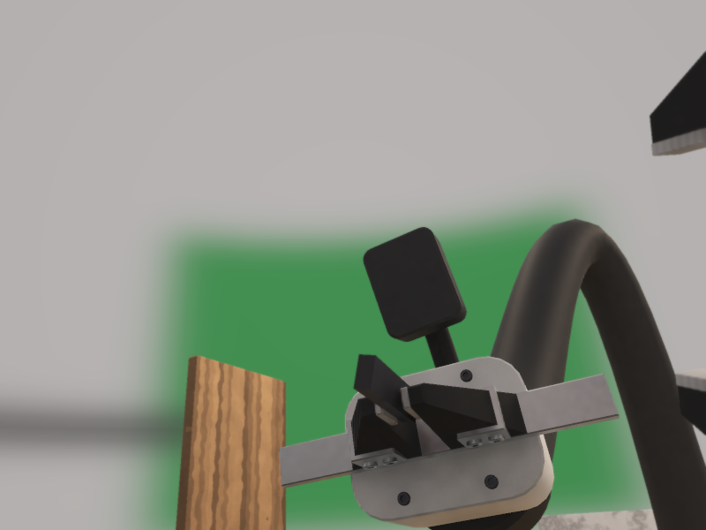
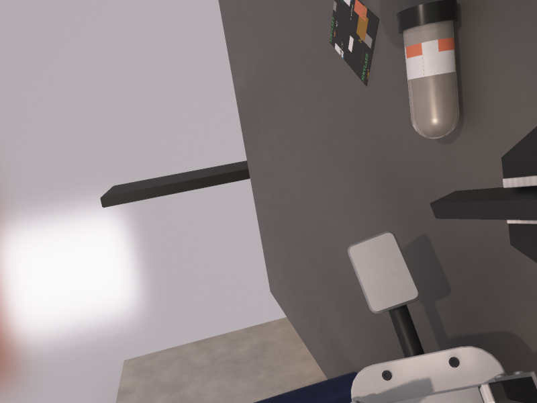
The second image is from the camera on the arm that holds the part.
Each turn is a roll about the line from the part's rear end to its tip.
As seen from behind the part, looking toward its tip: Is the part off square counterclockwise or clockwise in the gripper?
Counterclockwise
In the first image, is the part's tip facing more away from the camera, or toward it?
Toward
